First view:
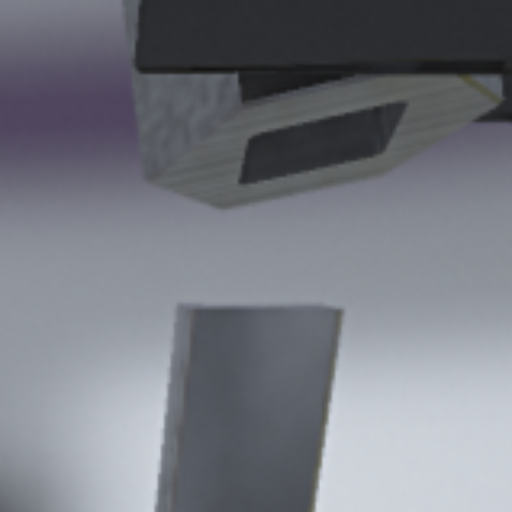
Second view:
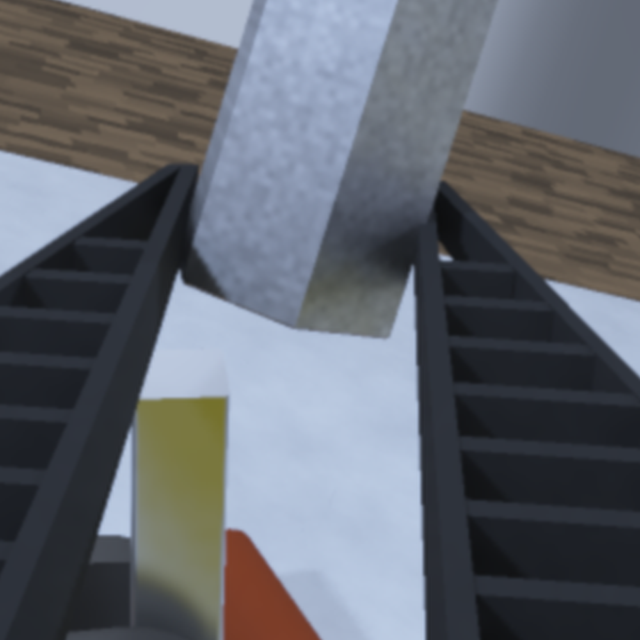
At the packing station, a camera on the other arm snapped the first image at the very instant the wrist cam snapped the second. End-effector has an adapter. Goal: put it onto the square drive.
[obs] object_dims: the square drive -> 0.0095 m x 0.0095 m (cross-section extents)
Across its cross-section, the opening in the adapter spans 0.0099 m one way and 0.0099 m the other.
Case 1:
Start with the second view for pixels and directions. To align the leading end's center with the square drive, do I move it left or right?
Left

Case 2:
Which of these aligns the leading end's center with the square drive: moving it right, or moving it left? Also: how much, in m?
Left, 0.0095 m

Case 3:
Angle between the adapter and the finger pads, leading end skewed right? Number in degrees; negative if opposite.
-14

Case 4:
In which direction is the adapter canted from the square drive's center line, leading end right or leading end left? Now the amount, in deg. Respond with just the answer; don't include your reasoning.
Left, 15°

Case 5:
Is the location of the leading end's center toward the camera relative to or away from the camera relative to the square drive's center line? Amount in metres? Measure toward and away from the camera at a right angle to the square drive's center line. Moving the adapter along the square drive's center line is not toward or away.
Toward, 0.0031 m

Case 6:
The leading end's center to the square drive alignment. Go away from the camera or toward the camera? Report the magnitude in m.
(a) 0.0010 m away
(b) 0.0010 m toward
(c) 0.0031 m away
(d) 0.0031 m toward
c

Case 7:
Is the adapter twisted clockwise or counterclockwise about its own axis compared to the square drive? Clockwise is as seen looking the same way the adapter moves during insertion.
Clockwise

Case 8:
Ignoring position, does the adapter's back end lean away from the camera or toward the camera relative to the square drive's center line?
Away
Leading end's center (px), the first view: (318, 145)
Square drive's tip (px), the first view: (256, 305)
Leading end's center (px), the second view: (279, 296)
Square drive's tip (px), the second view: (178, 372)
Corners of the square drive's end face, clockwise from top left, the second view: (130, 350), (222, 348), (230, 396), (131, 399)
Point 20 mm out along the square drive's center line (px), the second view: (181, 186)
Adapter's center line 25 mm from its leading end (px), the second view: (357, 45)
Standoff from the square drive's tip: 0.0102 m
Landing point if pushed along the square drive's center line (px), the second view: (275, 390)
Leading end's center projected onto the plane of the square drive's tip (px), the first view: (297, 302)
